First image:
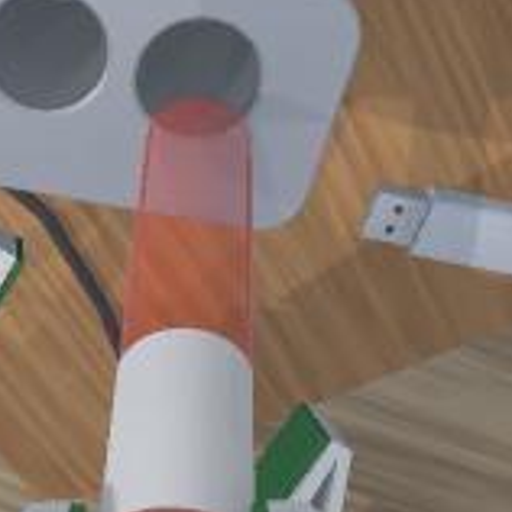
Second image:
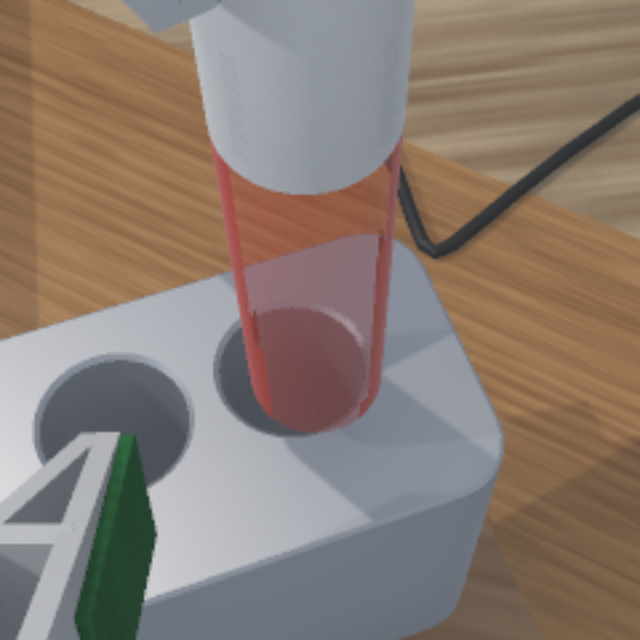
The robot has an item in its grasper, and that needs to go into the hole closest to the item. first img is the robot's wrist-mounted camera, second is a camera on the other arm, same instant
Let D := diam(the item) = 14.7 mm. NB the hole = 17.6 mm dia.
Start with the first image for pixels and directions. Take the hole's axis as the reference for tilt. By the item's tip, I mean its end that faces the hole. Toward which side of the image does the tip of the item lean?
Right
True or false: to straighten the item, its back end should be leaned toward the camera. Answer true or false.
true
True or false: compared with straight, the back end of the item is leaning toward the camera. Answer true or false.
false
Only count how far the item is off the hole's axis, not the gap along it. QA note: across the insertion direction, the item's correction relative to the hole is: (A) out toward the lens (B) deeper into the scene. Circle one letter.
A
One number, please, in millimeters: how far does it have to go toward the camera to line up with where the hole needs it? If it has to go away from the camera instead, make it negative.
+5.6 mm
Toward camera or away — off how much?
5.6 mm away from the camera.
